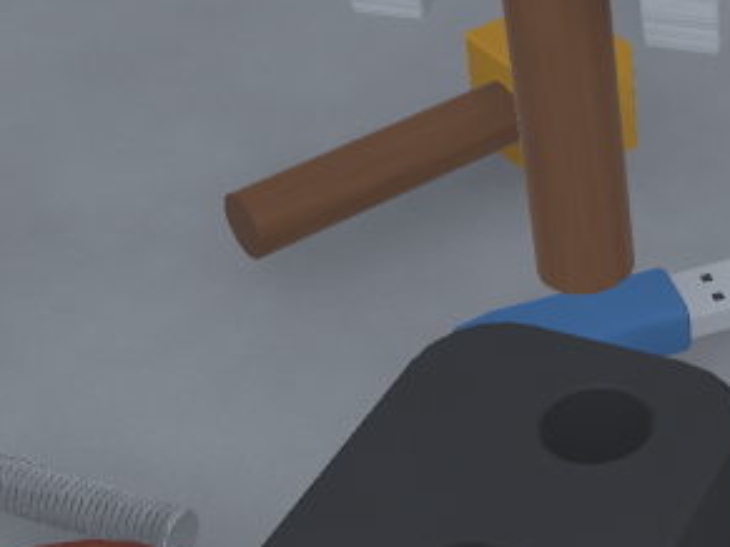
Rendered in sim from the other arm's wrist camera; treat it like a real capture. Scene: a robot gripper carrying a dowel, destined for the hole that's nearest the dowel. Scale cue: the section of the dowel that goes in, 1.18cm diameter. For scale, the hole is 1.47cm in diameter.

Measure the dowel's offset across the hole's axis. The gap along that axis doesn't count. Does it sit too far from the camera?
No.

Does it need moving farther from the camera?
Yes.

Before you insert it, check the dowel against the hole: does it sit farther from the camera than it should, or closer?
Closer
